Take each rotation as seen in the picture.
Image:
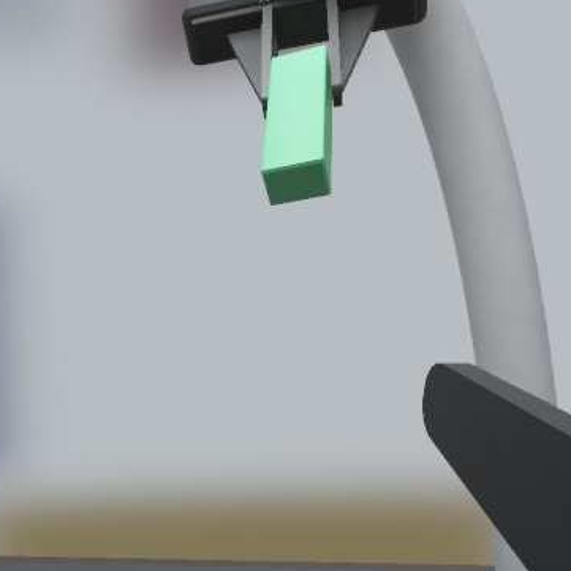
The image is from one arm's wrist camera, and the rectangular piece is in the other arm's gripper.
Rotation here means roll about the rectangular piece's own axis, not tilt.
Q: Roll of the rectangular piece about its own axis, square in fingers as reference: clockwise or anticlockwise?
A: Anticlockwise
